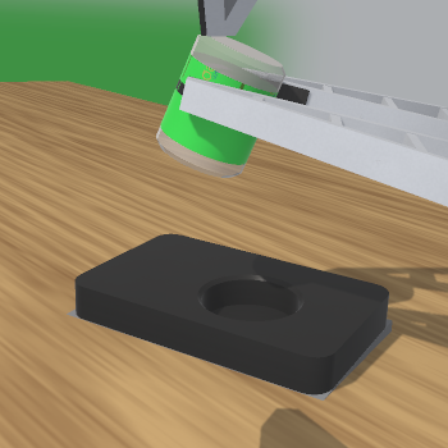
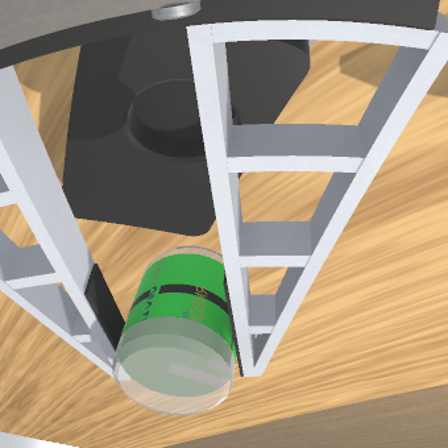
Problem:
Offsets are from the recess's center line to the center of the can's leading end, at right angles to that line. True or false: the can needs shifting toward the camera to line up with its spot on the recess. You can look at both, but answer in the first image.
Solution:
False

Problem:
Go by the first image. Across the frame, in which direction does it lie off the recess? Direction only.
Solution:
left

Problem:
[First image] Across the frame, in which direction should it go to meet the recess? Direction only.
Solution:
right

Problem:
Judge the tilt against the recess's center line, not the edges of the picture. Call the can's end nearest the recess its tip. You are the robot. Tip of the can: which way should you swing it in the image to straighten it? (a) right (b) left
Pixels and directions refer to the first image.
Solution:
a

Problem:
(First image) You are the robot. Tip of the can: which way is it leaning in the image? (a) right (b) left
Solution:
b

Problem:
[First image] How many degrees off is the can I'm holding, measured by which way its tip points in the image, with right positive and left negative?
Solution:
-21°
